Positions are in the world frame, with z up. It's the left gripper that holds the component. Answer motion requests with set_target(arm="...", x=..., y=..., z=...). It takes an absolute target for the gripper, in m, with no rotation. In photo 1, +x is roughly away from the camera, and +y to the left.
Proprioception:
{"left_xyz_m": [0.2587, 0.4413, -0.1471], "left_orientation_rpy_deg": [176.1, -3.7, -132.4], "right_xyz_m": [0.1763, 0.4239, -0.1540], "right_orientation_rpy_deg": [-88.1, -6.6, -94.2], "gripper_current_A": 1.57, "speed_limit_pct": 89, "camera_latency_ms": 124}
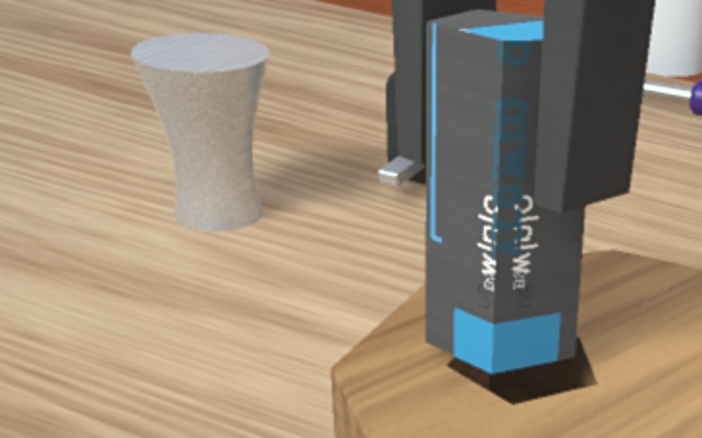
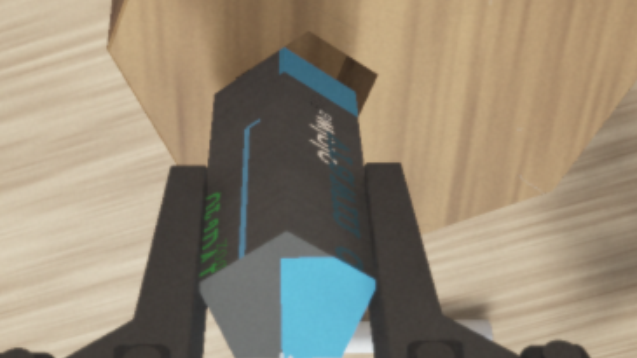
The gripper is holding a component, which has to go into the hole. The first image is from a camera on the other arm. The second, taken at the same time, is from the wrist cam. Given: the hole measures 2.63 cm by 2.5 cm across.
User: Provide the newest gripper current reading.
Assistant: 1.57 A
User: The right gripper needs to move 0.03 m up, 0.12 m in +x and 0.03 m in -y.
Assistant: set_target(arm="right", x=0.2963, y=0.3939, z=-0.1240)
